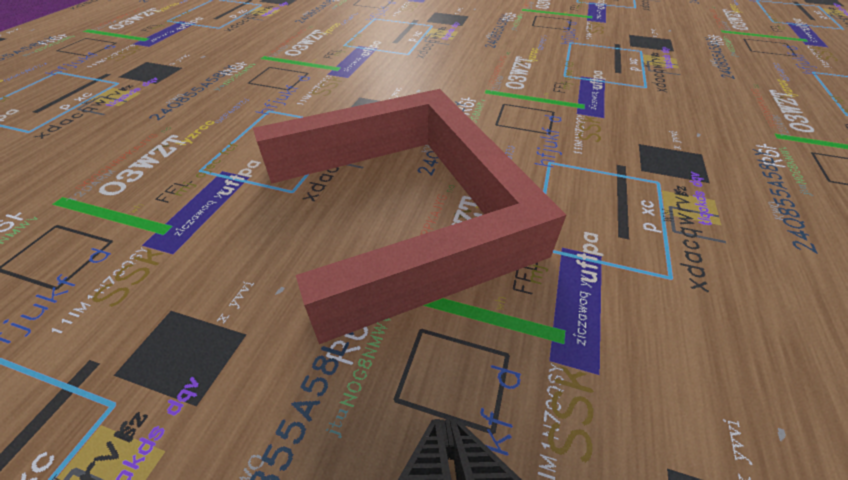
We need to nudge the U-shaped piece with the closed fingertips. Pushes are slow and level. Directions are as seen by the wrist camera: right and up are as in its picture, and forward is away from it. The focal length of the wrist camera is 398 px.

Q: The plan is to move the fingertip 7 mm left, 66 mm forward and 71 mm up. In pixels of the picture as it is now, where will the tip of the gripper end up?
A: (425, 239)

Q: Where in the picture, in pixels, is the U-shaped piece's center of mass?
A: (418, 181)

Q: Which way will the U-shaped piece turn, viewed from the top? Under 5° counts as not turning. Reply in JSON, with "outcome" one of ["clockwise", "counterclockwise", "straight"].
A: {"outcome": "straight"}
